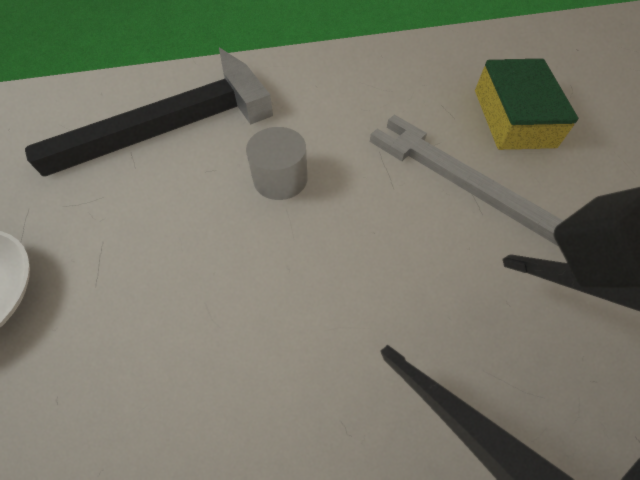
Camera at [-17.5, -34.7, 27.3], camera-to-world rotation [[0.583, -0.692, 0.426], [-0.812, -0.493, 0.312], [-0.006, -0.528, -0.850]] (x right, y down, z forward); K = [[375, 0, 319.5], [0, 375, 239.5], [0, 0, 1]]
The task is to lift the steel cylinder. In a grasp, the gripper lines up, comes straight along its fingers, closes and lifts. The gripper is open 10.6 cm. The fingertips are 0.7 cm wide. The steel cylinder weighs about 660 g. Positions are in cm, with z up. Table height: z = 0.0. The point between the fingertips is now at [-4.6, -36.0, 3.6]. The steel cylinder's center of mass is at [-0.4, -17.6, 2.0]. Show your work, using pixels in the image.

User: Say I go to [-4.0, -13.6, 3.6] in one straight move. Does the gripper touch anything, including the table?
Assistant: Path of the gripper's tip: [449, 302] to [214, 156]
Height above the table: 3.6 cm to 3.6 cm
After 17.9 cm, a finger hits the steel cylinder at [305, 149].
Answer: Yes.
